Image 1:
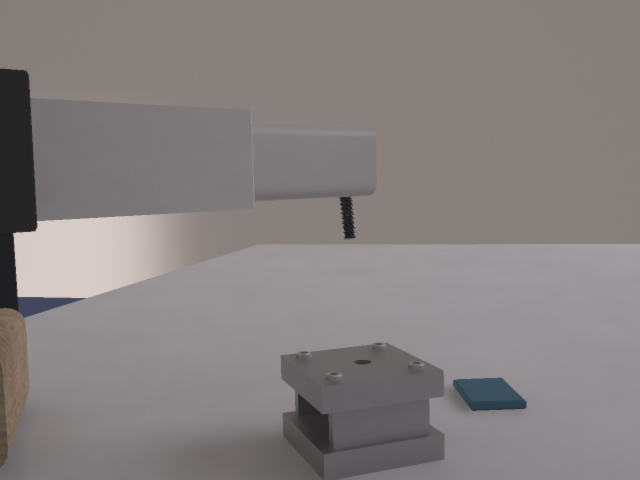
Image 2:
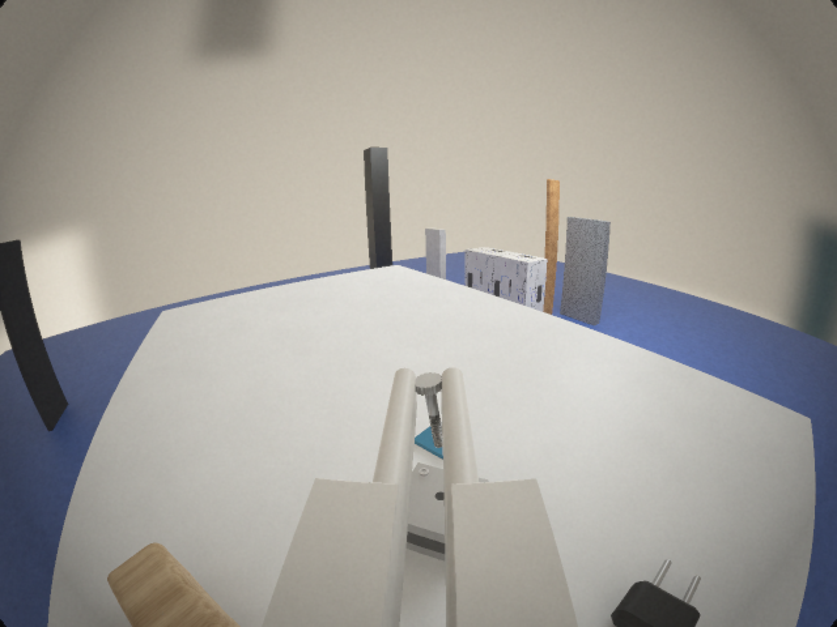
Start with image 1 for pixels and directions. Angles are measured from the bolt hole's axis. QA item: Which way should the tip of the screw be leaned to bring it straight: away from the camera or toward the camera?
The tip should be leaned 6° away from the camera.
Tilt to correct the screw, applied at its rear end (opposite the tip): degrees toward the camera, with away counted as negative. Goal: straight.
6°
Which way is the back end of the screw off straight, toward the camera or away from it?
Away from the camera, by 6°.
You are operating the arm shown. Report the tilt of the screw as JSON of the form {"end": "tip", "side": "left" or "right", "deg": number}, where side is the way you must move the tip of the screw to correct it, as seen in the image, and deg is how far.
{"end": "tip", "side": "left", "deg": 5}
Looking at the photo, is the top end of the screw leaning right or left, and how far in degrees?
Left, 5°
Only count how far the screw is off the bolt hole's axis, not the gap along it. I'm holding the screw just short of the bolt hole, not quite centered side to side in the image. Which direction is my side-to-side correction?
Rightward.
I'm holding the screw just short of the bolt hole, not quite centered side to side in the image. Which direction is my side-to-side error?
Leftward.
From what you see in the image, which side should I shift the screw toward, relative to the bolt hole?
The right
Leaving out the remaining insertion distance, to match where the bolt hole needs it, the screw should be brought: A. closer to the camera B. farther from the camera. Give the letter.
B
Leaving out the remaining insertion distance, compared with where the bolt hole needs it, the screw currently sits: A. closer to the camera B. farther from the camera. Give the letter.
A
